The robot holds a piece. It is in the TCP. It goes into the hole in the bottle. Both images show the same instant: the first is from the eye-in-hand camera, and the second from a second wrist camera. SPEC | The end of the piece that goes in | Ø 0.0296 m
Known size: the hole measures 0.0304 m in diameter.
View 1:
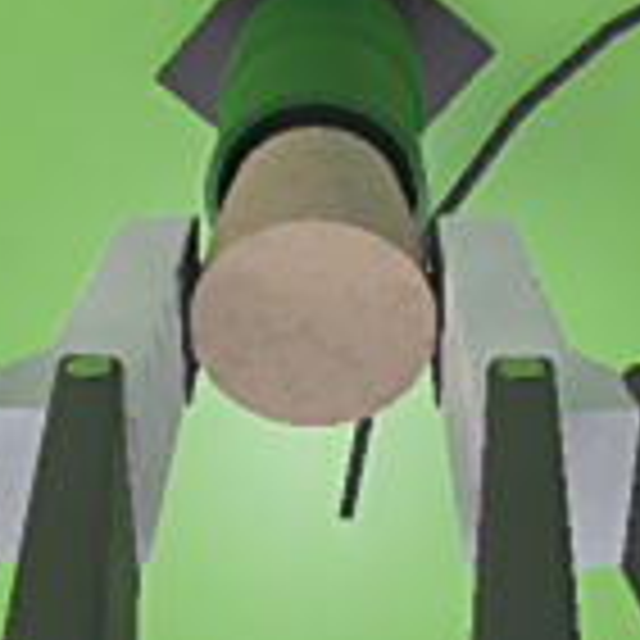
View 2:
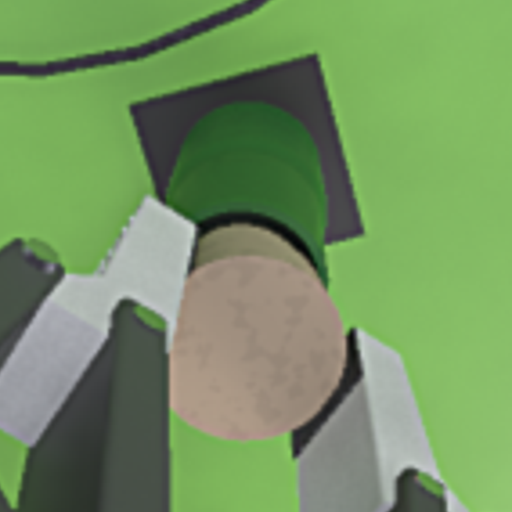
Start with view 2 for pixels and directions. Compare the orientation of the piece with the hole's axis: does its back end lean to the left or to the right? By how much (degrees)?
Right, 3 degrees

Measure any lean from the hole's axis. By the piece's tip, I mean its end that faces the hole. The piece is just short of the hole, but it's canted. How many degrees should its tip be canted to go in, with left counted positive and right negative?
-3°

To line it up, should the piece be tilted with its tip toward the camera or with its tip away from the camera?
Tilt it 6° with its tip toward the camera.

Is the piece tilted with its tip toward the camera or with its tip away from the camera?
It's tilted 6° with its tip away from the camera.

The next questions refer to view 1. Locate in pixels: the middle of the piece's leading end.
(316, 203)

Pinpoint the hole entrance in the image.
(316, 199)

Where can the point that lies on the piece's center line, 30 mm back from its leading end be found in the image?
(313, 313)

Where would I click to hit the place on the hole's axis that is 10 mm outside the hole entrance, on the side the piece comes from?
(314, 224)

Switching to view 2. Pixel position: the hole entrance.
(240, 286)

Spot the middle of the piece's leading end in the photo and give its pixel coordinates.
(240, 289)

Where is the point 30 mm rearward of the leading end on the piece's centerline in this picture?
(246, 343)

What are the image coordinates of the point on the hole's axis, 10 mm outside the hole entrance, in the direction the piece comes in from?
(239, 307)

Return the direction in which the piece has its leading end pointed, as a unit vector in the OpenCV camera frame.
[-0.06, -0.22, 0.97]

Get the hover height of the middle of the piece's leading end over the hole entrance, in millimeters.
2 mm

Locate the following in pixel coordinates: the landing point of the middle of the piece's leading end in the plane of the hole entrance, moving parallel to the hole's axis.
(240, 285)

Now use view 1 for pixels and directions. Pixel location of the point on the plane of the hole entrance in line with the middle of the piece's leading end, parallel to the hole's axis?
(316, 199)

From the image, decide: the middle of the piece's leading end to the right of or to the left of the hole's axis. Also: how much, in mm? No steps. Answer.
0 mm
